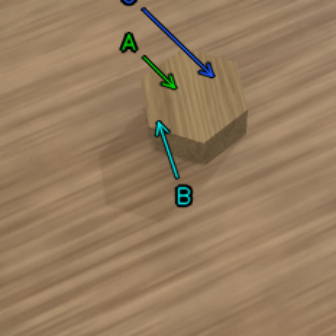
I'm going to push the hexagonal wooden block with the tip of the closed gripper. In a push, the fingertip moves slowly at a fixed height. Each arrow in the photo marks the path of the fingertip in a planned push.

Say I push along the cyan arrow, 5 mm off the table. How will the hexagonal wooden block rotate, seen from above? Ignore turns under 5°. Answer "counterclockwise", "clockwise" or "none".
clockwise
